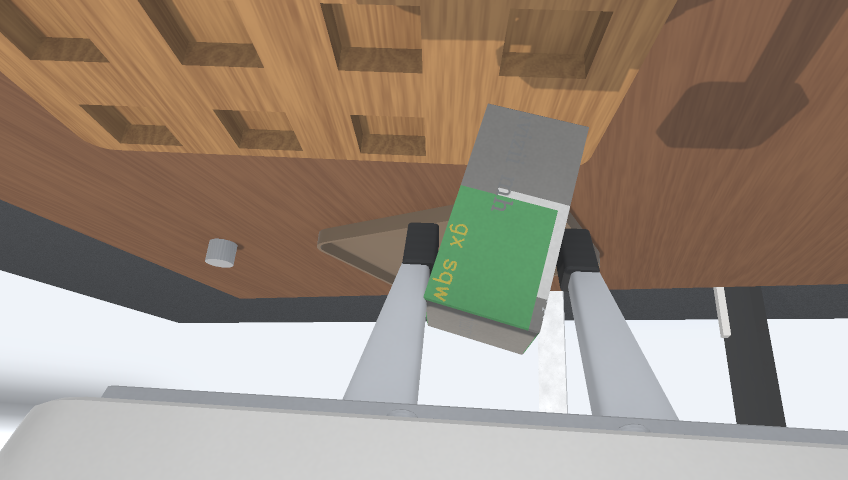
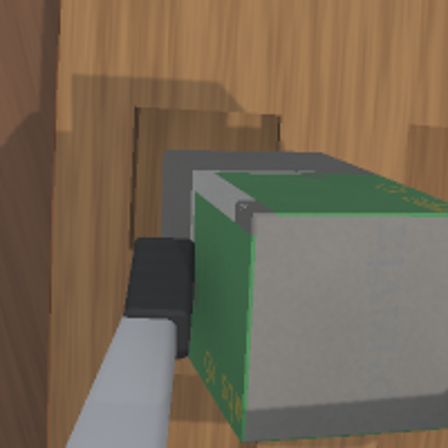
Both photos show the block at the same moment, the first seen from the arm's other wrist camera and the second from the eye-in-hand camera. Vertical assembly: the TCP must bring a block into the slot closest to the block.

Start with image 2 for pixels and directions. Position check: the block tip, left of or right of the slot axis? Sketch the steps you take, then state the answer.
Tip at [239, 230], slot at [203, 183]
Gap along the axis ≈ 35.3 mm
Pushed straight in, it lands at [239, 199]
Its miss has a component of 35.9 px right
Scale that way ≈ 5.2 px/mm
Offset = 35.9 / 5.2 = 6.9 mm
=> right
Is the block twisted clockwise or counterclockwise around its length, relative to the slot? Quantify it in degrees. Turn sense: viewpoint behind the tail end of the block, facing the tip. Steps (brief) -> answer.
Across its tip, its midline runs from [236, 307] to [243, 150]
Matched to the slot, that would run from [234, 307] to [244, 150]
So it's rolled about 1° counterclockwise
=> counterclockwise, 1°
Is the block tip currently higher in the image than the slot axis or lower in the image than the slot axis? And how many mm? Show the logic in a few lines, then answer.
Tip at [239, 230], slot at [203, 183]
Gap along the axis ≈ 35.3 mm
Pushed straight in, it lands at [239, 199]
Its miss has a component of 15.9 px down in the image
Scale that way ≈ 5.15 px/mm
Offset = 15.9 / 5.15 = 3.1 mm
=> lower, 3.1 mm
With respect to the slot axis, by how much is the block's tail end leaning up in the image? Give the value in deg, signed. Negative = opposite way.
-2
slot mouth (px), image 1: [550, 46]
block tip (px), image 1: [530, 142]
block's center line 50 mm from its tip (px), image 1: [480, 317]
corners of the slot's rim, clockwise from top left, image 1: [510, 8], [613, 11], [585, 79], [498, 76]
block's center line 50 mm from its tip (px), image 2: [351, 321]
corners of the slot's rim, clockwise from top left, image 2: [134, 106], [281, 115], [271, 258], [128, 249]
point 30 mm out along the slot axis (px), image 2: [197, 205]
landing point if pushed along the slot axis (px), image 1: [528, 39]
